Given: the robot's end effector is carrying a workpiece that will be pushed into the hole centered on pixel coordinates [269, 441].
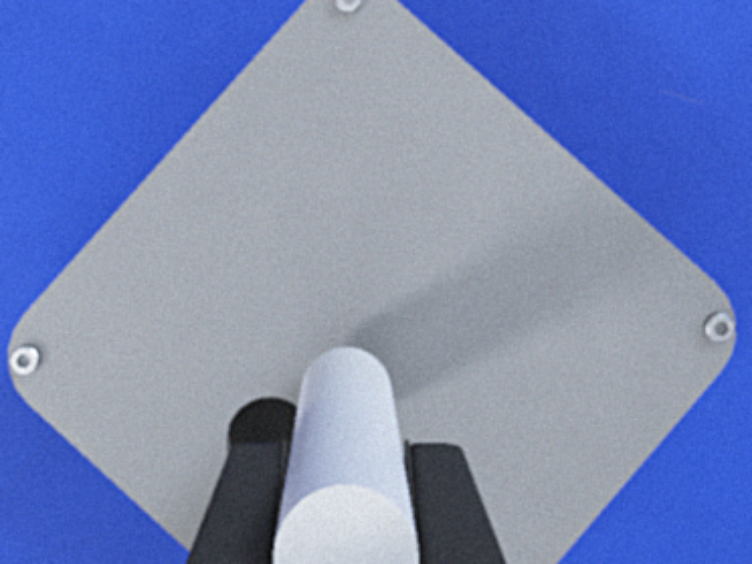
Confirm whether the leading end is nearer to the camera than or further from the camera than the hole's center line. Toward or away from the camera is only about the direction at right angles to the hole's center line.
Nearer
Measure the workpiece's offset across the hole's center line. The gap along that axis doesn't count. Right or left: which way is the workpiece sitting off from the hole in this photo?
right
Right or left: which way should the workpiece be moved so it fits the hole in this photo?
left
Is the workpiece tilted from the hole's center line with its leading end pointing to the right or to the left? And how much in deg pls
0°
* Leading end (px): (346, 392)
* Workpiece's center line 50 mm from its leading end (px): (346, 555)
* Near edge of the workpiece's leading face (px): (352, 347)
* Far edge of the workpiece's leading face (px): (340, 438)
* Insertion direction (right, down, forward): [0.00, 0.04, 1.00]
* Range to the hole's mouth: 15.3 cm
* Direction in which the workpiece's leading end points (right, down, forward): [0.00, 0.04, 1.00]
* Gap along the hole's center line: 0.0068 m
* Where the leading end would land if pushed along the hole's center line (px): (346, 379)
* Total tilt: 0°
